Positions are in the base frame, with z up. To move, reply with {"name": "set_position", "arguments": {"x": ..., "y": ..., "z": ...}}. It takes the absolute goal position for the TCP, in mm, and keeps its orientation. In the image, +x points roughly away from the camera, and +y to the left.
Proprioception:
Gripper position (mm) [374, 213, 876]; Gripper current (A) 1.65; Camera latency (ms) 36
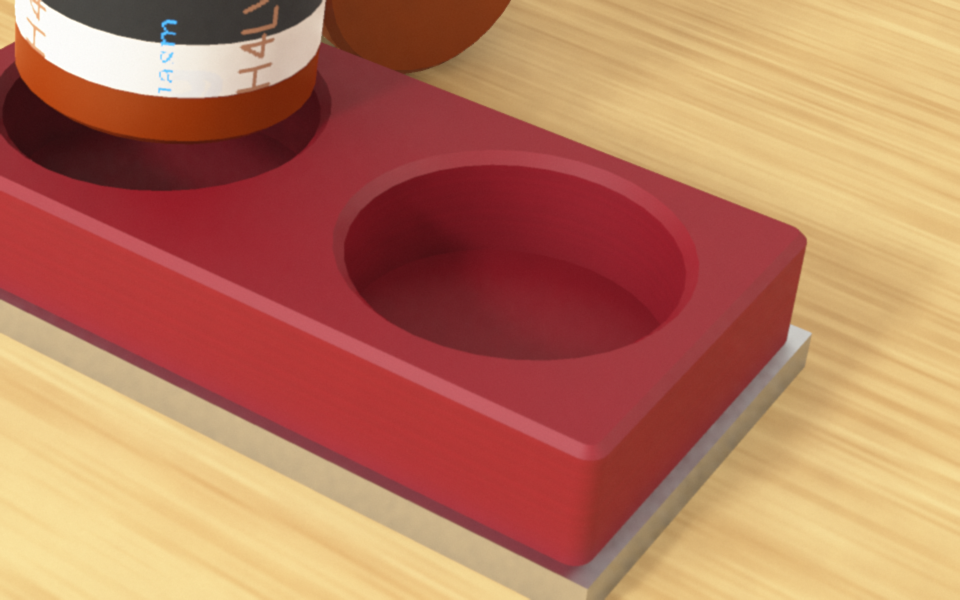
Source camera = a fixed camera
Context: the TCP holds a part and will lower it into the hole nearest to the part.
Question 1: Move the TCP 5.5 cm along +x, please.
{"name": "set_position", "arguments": {"x": 429, "y": 213, "z": 876}}

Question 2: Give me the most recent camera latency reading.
36 ms
